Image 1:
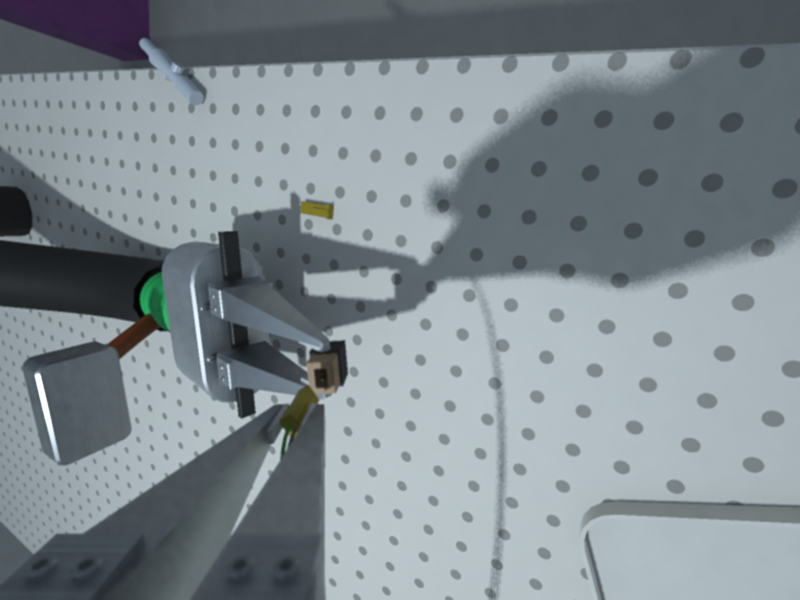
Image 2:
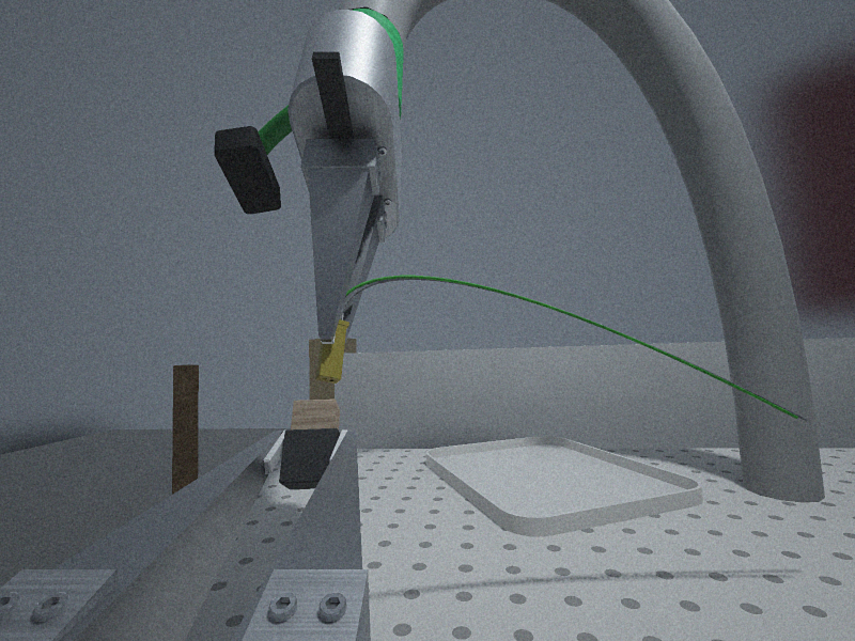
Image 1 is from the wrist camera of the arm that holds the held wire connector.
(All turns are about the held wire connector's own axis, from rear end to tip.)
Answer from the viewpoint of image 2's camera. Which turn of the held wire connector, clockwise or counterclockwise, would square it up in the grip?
Counterclockwise

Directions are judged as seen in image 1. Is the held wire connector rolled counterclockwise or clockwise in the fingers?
Counterclockwise

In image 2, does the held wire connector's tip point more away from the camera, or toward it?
Toward

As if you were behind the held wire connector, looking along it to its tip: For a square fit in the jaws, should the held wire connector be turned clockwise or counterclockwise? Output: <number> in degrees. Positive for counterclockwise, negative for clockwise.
-31.6

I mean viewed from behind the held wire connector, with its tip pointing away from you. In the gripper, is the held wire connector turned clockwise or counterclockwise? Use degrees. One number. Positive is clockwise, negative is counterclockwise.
-31.6
